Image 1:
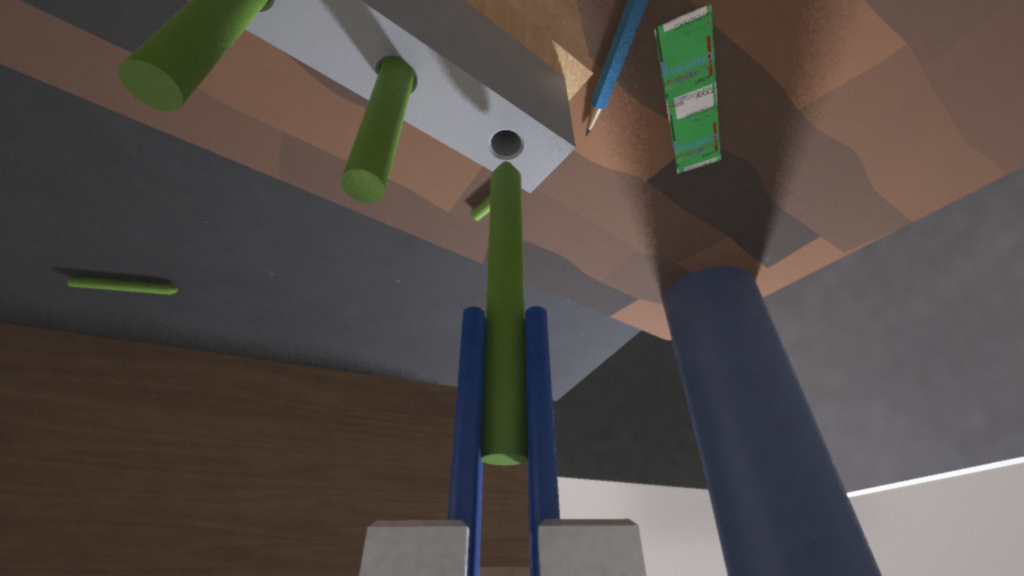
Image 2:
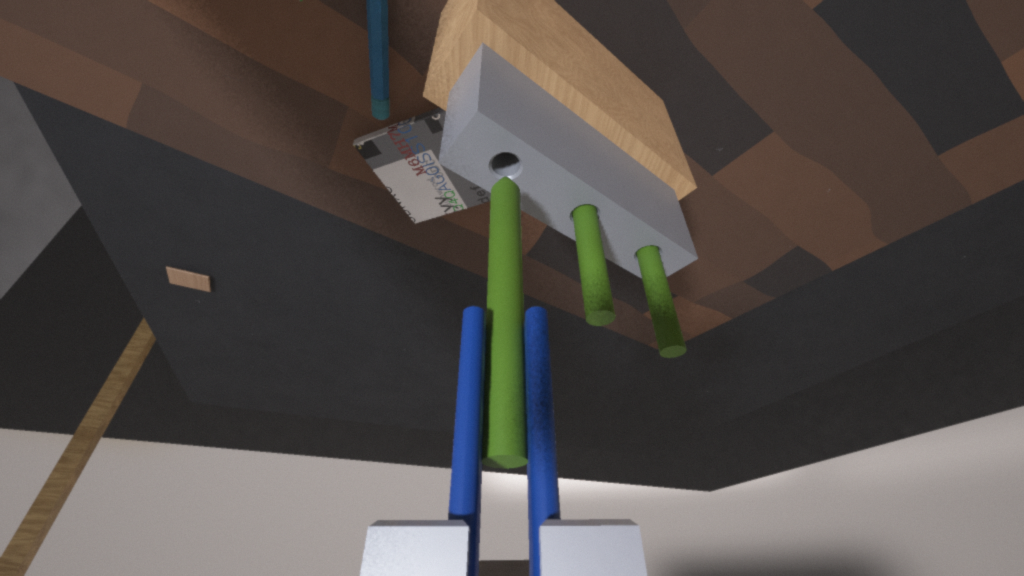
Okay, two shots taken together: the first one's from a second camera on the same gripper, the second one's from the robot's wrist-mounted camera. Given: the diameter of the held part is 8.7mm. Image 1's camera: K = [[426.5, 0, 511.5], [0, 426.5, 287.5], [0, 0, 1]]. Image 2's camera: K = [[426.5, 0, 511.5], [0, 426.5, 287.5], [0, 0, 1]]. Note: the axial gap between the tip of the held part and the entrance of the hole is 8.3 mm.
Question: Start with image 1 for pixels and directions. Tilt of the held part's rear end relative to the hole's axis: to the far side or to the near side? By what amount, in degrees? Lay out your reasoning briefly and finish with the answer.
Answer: If it were straight, the held part would be seen about 38° from end-on
It's seen about 39° from end-on
Its rear end leans 39 - 38 = 1° to the far side, so its tip points to the near side
Answer: far side, 1 deg
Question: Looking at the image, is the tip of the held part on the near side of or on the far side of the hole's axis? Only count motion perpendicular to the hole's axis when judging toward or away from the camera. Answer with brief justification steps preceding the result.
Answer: Image 1: tip at (506, 165), hole at (506, 145)
Image 2: tip at (505, 180), hole at (505, 166)
Let g be the gap along the axis, d the offset away from image 1's camera, and s the offset to the right in image 1
s ≈ 0.1 mm
In image 1 it looks 5.7 mm out along the axis: 0.58 g + 0.82 d = 5.7
In image 2 it looks 4.2 mm out along the axis: 0.61 g - 0.79 d - 0.01 s = 4.2
Solving: g = 8.3 mm, d = 1.1 mm
Answer: far side
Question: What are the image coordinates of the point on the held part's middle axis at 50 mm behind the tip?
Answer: (505, 311)
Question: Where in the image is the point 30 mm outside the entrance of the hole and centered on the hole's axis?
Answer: (505, 215)
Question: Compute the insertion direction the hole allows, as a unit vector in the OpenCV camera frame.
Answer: [-0.01, -0.81, 0.59]
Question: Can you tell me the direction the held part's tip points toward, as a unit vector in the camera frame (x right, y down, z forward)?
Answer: [0.00, -0.82, 0.57]
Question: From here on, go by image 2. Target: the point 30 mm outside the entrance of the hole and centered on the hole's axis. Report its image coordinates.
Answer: (505, 236)
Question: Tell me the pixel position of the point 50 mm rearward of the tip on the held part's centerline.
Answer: (505, 319)
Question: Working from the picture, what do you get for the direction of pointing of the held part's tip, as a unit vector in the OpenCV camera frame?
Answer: [-0.01, -0.79, 0.61]
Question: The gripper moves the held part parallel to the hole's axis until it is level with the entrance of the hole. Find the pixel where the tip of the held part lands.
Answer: (505, 163)
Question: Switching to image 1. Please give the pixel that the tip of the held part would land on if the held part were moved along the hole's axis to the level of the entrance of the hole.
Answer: (506, 148)
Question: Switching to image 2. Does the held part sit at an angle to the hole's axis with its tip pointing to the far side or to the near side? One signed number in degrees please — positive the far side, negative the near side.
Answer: 1
